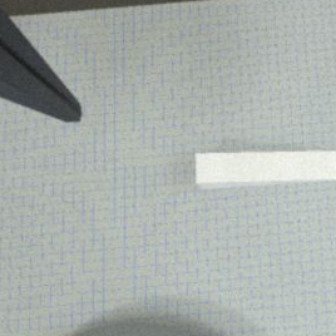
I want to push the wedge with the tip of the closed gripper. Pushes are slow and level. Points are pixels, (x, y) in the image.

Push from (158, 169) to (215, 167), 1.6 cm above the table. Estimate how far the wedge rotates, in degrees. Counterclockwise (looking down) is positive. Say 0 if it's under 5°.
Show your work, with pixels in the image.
In the image, it goes mostly right.
The center of mass is at (252, 169).
The push's line passes through the center of mass.
Pushing right, through the center of mass, slides it with almost no turn.
Answer: 0
